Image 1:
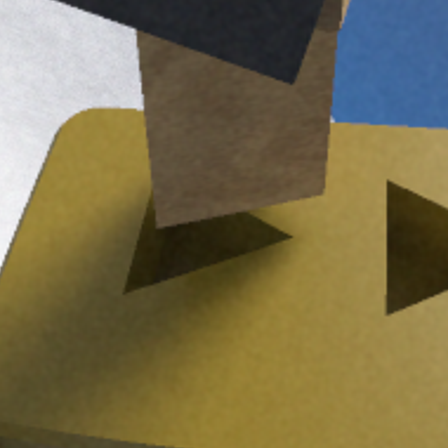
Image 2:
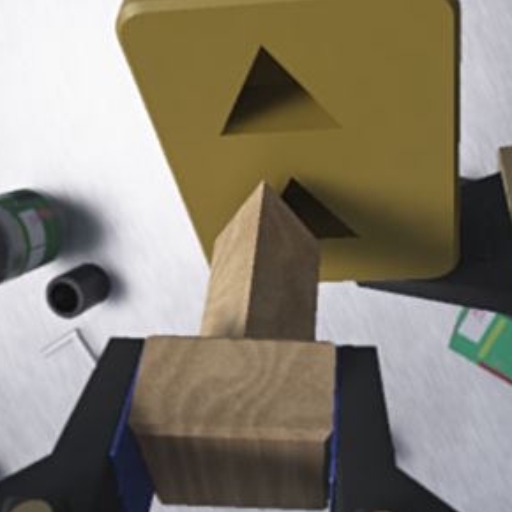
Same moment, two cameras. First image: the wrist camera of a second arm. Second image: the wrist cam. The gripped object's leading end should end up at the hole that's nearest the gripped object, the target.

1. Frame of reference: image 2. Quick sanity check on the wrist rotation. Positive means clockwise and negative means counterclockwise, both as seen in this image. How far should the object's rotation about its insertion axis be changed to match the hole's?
-8°
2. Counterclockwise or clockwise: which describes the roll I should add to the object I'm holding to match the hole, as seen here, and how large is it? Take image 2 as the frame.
Counterclockwise, 8°.
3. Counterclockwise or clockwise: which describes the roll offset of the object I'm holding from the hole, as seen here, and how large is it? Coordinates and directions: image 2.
Clockwise, 8°.
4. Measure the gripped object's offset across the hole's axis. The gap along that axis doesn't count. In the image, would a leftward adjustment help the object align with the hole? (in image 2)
No
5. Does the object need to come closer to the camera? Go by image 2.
No.
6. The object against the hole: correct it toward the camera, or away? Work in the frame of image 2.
away
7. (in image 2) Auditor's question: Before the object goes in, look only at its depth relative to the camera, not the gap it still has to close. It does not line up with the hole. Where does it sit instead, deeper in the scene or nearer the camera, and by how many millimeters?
Nearer the camera, 2.5 mm
